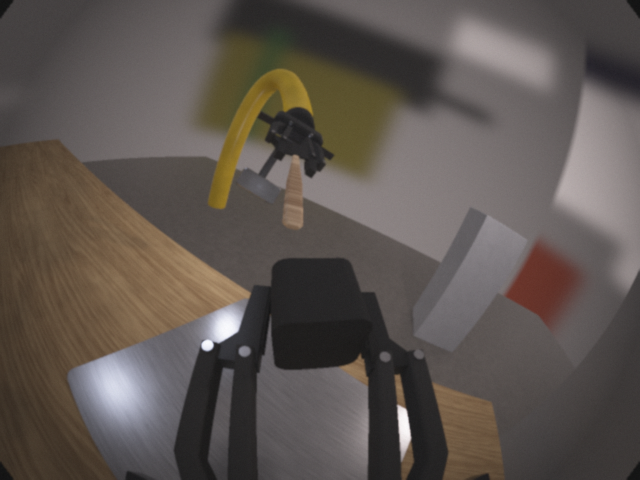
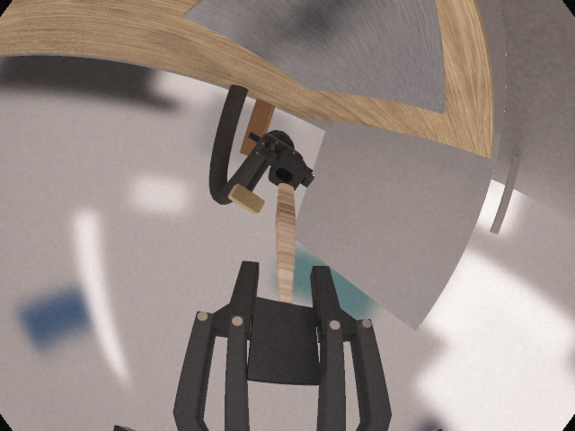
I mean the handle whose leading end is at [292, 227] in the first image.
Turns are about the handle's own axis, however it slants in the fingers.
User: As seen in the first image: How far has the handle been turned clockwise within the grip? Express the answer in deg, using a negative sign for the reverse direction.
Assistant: -15
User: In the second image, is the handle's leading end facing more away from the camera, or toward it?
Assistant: Away
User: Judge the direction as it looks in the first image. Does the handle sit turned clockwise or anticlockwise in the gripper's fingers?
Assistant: Anticlockwise
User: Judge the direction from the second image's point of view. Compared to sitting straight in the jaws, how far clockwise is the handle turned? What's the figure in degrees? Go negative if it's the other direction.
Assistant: 15
